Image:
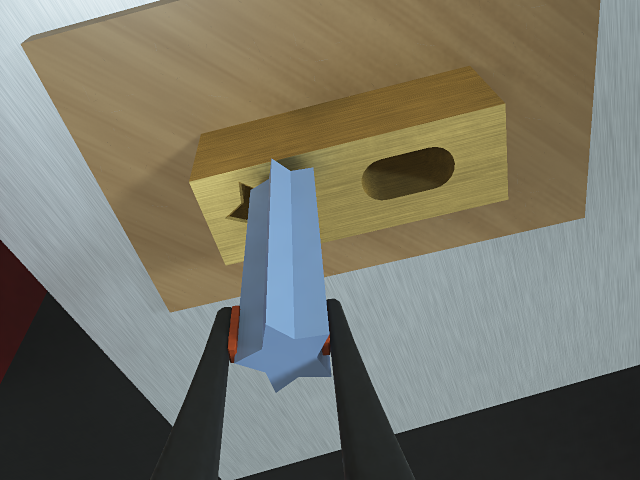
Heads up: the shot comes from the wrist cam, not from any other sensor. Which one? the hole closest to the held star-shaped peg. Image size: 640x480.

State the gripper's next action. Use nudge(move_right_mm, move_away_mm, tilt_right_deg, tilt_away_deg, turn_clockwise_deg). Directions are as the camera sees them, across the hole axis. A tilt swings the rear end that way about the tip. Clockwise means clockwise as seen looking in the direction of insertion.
nudge(-10.2, 15.3, 1, 0, -11)

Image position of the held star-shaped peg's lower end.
x=285, y=187

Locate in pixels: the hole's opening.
x=261, y=209

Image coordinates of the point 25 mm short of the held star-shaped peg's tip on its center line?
x=286, y=222

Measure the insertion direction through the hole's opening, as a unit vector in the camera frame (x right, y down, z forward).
[-0.07, -0.58, 0.81]

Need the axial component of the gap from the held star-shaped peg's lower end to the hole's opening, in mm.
8

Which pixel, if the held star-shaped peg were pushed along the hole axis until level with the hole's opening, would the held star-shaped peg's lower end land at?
x=285, y=178

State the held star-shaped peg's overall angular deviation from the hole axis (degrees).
1
